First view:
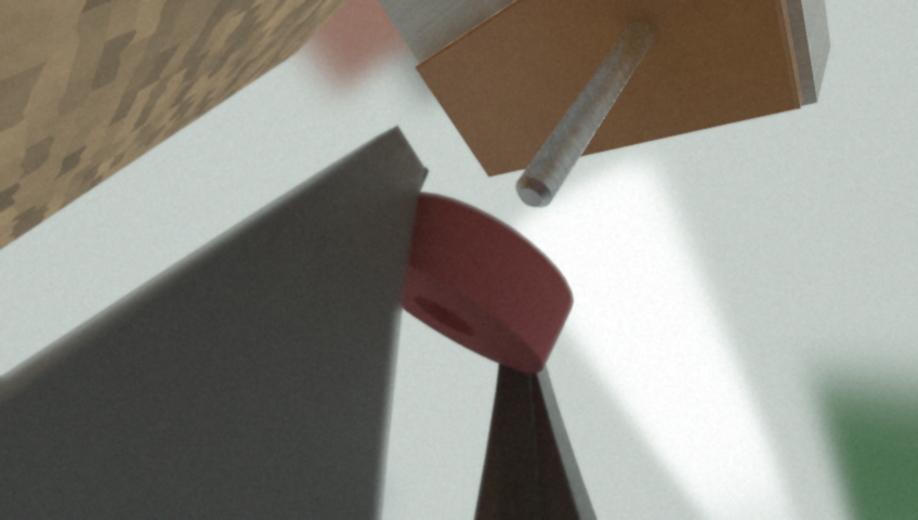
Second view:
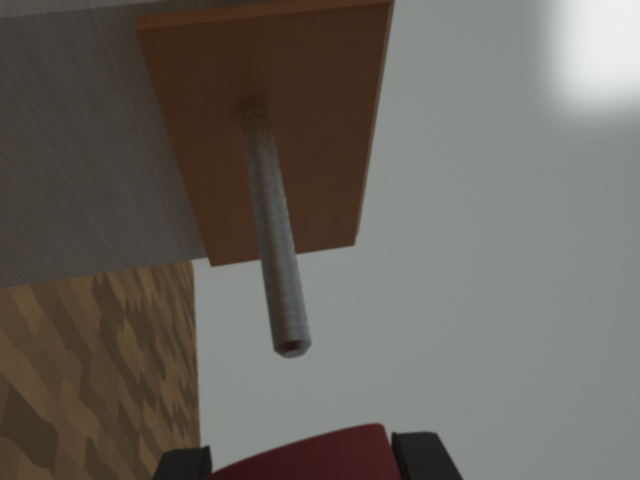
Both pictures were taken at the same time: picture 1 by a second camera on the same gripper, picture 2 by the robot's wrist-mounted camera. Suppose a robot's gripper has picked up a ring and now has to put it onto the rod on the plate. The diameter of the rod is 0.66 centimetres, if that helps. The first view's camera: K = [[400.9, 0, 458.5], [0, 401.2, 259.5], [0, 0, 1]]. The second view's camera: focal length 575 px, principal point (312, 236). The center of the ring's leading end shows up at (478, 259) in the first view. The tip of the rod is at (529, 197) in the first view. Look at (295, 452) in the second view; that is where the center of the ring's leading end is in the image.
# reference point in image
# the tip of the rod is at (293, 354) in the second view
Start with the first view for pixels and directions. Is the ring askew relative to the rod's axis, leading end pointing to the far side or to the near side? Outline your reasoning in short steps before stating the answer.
If it were straight, the ring would be seen about 62° from end-on
It's seen about 69° from end-on
Its back end leans 69 - 62 = 7° to the far side, so its leading end points to the near side
=> Near side
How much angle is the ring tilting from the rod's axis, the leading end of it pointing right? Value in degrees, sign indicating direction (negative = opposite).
-3
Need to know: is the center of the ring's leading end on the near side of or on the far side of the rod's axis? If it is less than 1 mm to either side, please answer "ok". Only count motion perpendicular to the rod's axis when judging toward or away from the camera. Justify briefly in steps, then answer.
The first view: leading end at (478, 259), rod at (529, 197)
The second view: leading end at (295, 452), rod at (293, 354)
Let g be the gap along the axis, d the offset away from the first view's camera, and s the offset to the right in the first view
s ≈ -1.2 mm
In the first view it looks 10.9 mm out along the axis: 0.78 g + 0.63 d + 0.01 s = 10.9
In the second view it looks -2.2 mm across the axis (right is positive): 0.54 d + 0.84 s = -2.2
Solving: g = 15.8 mm, d = -2.2 mm
=> Near side
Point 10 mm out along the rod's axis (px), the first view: (500, 242)
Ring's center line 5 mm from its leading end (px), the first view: (460, 289)
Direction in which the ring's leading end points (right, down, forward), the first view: [0.50, -0.80, 0.33]
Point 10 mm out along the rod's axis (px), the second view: (303, 413)
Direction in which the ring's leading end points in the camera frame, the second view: [-0.28, -0.87, 0.41]
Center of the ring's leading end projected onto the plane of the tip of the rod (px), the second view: (280, 354)
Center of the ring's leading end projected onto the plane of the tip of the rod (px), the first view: (528, 186)
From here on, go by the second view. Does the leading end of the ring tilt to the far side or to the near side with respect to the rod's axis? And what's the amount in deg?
Near side, 4°
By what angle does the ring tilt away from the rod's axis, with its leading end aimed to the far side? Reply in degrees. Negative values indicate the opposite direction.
-4
